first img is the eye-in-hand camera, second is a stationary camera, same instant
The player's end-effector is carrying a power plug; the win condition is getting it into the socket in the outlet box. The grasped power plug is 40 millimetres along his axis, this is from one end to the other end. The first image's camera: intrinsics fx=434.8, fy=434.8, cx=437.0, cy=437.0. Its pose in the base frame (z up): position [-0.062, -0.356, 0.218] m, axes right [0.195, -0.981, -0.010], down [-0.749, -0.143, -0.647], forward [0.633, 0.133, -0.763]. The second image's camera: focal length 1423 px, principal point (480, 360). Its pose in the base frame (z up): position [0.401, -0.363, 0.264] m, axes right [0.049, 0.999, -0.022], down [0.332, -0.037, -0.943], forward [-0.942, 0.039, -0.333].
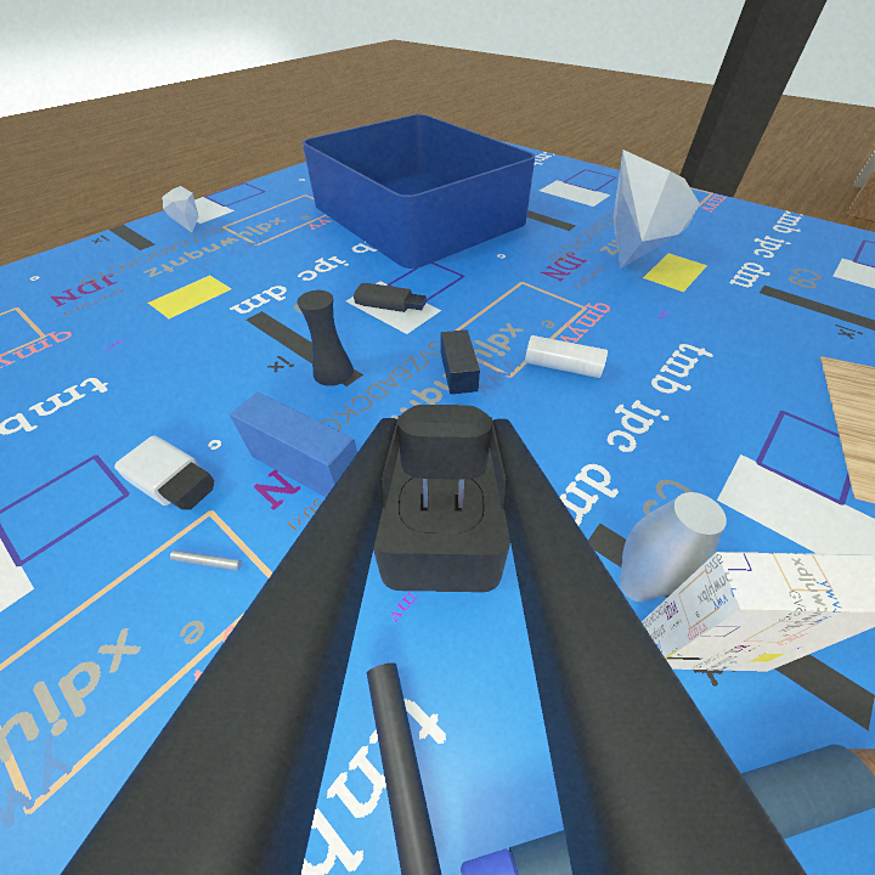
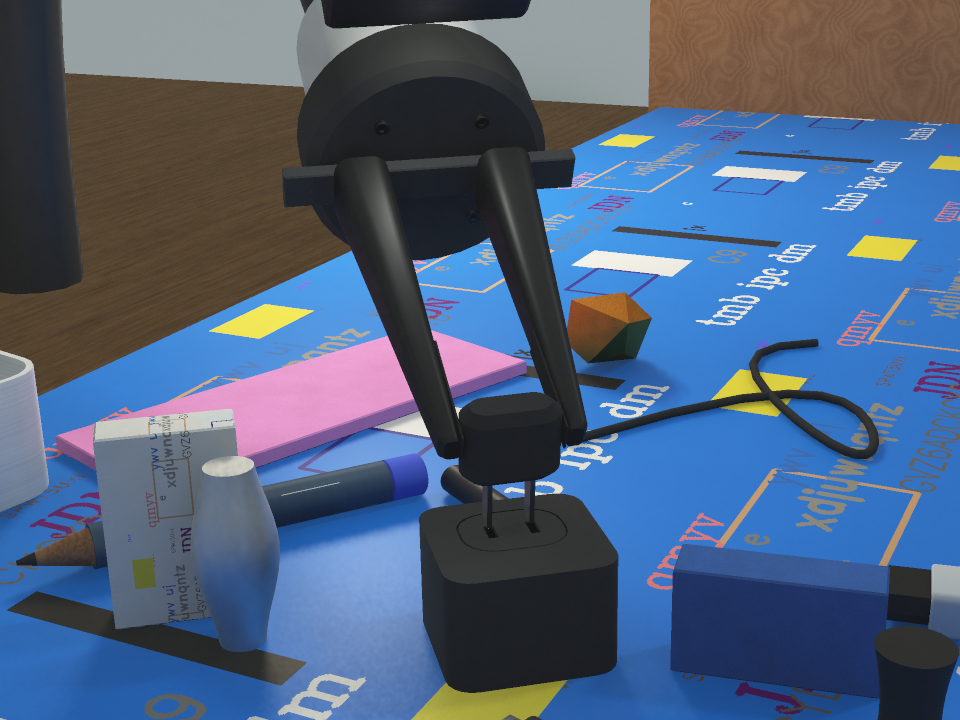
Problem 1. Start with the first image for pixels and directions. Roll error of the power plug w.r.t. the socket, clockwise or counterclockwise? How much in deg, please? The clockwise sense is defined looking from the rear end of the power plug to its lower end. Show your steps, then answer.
Across its lower end, its midline runs from (424, 501) to (462, 502)
Matched to the socket, that would run from (424, 501) to (462, 502)
So it's rolled about 0°
=> 0 degrees
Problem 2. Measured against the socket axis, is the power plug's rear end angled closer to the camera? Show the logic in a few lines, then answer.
If it were straight, the power plug would be seen about 32° from end-on
It's seen about 42° from end-on
Its rear end leans 42 - 32 = 10° farther from the camera, so its lower end points closer to the camera
=> No
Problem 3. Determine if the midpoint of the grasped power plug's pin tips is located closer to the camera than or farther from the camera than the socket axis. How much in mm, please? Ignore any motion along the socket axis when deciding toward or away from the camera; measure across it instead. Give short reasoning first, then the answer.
The first image: lower end at (443, 502), socket at (441, 501)
The second image: lower end at (508, 520), socket at (511, 529)
Let g be the gap along the axis, d the offset away from the first image's camera, and s the offset to the right in the first image
s ≈ 0.7 mm
In the first image it looks -0.1 mm out along the axis: 0.53 g + 0.85 d = -0.1
In the second image it looks 2.7 mm out along the axis: 0.9 g - 0.43 d - 0.11 s = 2.7
Solving: g = 2.3 mm, d = -1.6 mm
=> Closer, 1.6 mm
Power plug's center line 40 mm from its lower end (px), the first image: (445, 414)
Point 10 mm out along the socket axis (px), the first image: (441, 487)
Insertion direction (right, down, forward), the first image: [0.01, 0.65, 0.76]
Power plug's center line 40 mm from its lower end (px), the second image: (510, 404)
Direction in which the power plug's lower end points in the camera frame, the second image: [-0.01, 0.87, 0.50]
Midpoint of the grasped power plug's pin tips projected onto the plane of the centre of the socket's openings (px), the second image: (508, 527)
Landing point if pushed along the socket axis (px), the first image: (443, 505)
